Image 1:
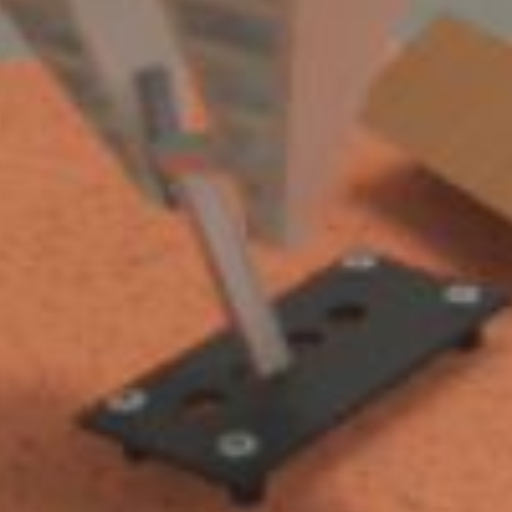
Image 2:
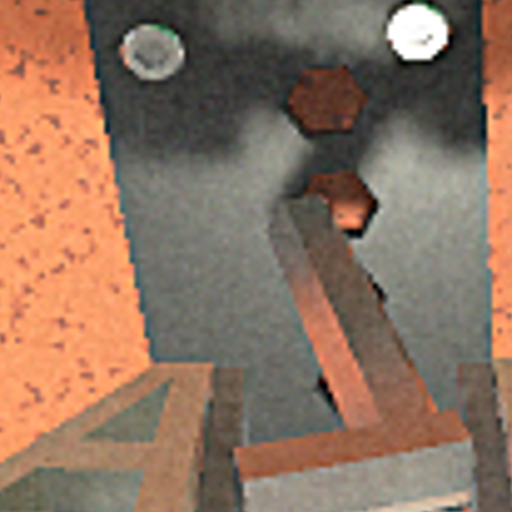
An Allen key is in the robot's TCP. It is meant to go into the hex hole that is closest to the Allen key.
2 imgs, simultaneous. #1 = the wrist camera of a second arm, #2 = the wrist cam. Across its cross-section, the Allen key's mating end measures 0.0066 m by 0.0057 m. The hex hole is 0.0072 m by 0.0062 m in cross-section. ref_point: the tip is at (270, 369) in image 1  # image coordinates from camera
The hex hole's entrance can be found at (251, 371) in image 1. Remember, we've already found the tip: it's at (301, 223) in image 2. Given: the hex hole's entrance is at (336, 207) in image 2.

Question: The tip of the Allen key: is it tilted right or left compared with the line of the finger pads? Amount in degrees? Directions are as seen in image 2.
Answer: left, 14 deg
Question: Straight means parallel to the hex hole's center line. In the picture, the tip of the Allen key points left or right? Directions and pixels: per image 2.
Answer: left
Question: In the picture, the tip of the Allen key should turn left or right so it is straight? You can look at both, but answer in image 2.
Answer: right
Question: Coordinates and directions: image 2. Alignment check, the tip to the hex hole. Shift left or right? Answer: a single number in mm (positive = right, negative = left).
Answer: 3
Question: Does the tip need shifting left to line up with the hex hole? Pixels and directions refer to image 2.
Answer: no
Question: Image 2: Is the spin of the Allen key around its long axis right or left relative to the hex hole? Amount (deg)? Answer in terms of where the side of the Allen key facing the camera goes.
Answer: right, 4 deg
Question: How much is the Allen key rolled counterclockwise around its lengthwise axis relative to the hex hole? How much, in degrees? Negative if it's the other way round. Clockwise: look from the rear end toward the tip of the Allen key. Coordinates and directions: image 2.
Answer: -4
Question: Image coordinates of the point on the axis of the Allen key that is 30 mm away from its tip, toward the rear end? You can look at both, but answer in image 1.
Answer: (195, 176)
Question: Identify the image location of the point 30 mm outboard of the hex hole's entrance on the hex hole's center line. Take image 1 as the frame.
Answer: (210, 186)
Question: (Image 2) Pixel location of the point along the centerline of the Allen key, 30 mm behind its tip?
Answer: (399, 434)
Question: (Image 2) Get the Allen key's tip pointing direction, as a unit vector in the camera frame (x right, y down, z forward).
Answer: [-0.26, -0.42, 0.87]
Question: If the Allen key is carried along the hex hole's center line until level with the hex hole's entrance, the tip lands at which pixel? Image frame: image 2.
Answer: (301, 218)
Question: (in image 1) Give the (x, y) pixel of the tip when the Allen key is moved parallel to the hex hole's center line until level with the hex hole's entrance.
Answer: (271, 374)
